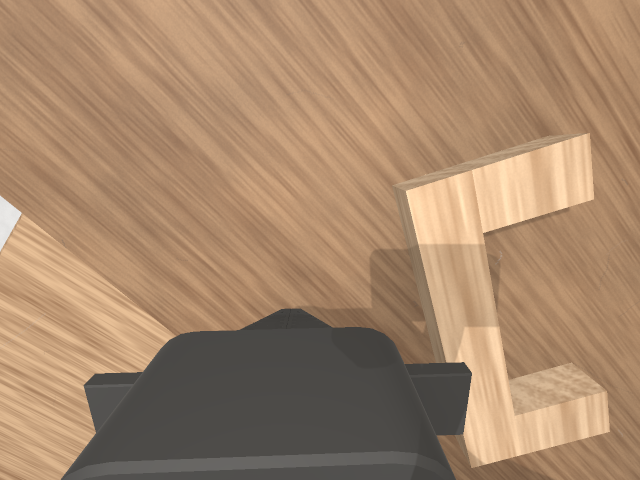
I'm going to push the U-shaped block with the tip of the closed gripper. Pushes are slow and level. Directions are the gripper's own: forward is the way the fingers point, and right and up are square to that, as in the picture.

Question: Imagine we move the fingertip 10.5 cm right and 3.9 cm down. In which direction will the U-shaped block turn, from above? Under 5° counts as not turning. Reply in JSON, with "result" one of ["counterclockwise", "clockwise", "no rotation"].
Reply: {"result": "counterclockwise"}

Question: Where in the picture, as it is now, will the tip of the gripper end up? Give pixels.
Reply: (504, 389)

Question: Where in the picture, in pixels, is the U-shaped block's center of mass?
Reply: (488, 320)

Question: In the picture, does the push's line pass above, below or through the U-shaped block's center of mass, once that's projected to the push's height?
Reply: Below it

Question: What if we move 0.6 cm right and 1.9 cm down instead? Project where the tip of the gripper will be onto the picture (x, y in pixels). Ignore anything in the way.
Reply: (306, 360)

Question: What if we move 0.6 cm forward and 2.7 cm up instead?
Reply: (290, 264)

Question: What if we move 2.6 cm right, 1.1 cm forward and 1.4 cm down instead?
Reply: (344, 337)
